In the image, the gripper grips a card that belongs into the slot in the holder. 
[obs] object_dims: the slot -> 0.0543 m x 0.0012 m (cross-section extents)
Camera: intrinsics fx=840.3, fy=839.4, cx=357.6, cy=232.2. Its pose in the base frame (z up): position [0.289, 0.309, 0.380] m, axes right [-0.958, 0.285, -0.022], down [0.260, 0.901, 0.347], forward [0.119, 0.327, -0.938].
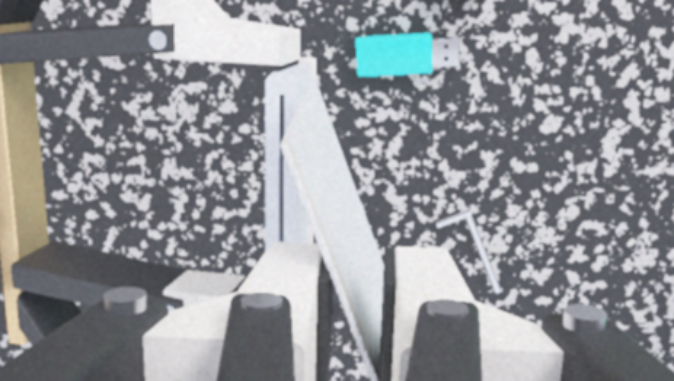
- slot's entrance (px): (281, 207)
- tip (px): (352, 187)
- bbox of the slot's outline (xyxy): [278, 99, 284, 306]
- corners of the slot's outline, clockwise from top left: (279, 99), (284, 99), (283, 306), (278, 306)
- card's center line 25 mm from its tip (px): (353, 215)
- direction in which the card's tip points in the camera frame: [-0.01, -0.28, 0.96]
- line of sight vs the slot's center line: 17°
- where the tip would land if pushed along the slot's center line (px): (353, 181)
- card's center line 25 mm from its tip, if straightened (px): (349, 218)
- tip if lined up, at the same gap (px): (278, 213)
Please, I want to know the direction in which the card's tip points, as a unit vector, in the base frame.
[0.05, 0.06, -1.00]
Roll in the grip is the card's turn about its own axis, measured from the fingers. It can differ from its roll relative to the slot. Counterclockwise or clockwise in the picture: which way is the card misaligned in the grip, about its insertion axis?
counterclockwise
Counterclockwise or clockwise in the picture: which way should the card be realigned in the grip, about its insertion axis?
clockwise
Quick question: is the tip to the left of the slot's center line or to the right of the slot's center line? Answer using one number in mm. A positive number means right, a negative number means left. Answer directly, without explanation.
15
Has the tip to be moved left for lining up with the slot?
yes
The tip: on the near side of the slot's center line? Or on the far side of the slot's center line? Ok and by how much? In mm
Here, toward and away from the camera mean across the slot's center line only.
11 mm to the near side
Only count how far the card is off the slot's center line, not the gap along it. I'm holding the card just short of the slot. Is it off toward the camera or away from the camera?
It's off toward the camera.
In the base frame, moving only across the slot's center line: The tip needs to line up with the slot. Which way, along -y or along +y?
+y
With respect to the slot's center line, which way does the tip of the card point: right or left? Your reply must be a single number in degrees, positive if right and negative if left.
-1
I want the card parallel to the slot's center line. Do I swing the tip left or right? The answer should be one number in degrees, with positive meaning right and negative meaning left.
1
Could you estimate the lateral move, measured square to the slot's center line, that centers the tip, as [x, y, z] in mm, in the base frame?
[18.6, 1.2, 0.3]
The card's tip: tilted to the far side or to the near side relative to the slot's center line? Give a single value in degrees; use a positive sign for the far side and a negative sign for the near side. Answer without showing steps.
2
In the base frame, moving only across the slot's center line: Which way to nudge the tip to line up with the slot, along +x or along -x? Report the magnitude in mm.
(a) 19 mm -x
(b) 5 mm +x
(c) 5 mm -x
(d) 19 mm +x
d
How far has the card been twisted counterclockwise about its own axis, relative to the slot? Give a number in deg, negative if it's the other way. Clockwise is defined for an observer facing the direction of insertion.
21
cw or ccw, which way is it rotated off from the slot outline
ccw
